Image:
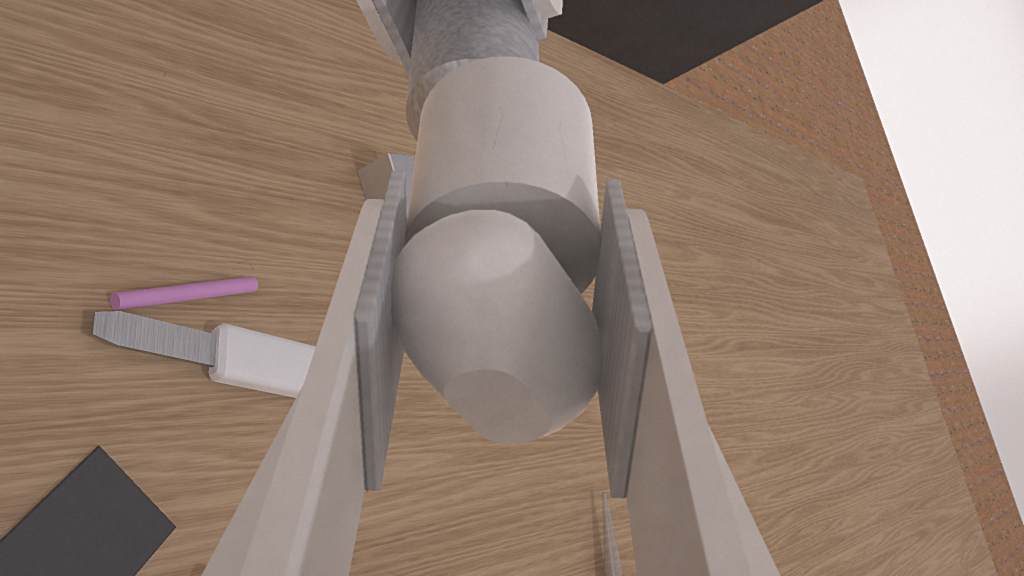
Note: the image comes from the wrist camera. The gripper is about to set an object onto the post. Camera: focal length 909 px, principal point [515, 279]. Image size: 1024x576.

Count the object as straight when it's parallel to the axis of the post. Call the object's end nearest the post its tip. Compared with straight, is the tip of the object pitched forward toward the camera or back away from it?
The tip is pitched back away from the camera.

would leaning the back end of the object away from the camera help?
yes

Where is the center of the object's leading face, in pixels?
[506, 128]

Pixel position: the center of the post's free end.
[473, 125]

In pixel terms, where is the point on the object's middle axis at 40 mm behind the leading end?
[500, 362]

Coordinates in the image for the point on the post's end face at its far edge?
[474, 165]

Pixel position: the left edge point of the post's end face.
[419, 124]

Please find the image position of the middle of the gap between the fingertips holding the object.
[502, 252]

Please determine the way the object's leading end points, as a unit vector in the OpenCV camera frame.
[0.01, -0.74, 0.68]

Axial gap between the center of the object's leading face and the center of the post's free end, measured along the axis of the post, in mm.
0.6 mm

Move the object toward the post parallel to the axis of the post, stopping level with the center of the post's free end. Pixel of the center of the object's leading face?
[506, 125]

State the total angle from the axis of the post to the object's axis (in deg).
2.1 deg
